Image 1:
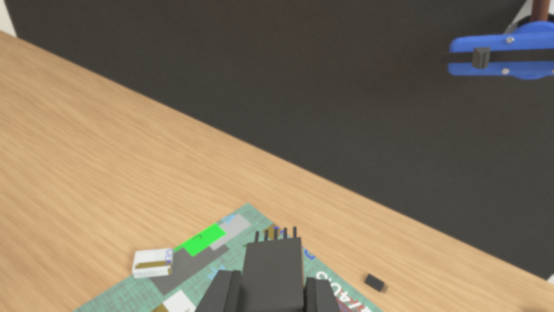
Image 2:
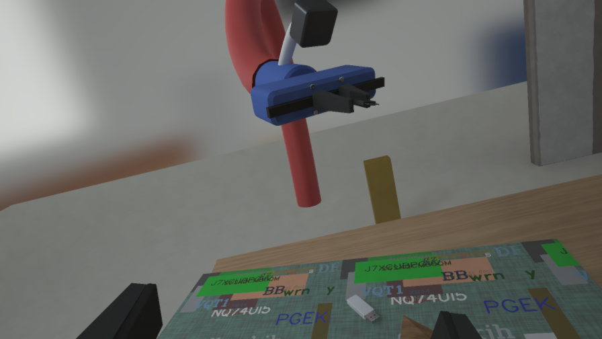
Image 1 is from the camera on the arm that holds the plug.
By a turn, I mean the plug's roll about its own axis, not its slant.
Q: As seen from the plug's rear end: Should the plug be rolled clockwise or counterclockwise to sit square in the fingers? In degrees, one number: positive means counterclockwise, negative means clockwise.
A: -14

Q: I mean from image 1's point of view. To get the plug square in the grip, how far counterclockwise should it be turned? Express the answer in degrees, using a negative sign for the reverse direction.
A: -14

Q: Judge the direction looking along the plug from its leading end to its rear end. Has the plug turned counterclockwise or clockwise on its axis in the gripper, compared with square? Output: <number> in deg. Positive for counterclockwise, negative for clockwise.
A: -14
